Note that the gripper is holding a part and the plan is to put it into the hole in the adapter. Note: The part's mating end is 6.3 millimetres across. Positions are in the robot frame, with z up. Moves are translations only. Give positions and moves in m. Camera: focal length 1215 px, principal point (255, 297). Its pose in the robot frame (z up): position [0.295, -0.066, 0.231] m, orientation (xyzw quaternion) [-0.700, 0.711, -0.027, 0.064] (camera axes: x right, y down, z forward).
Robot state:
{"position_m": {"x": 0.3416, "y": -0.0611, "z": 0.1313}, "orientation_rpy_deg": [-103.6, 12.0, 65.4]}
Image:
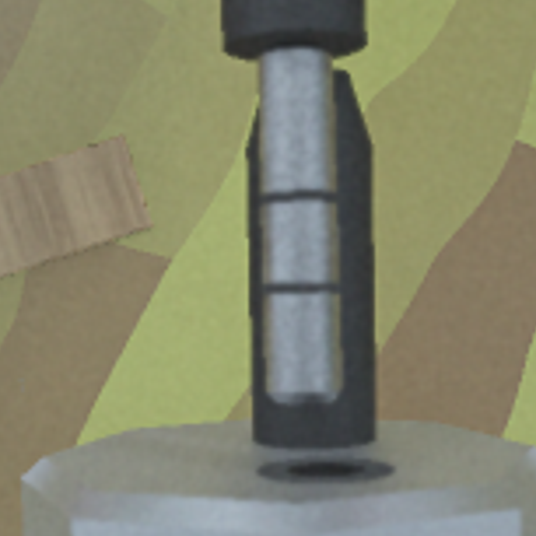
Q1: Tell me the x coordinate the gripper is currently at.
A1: 0.3416 m
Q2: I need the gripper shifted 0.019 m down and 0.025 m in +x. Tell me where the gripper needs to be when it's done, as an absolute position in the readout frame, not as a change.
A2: {"x": 0.3666, "y": -0.0611, "z": 0.1123}
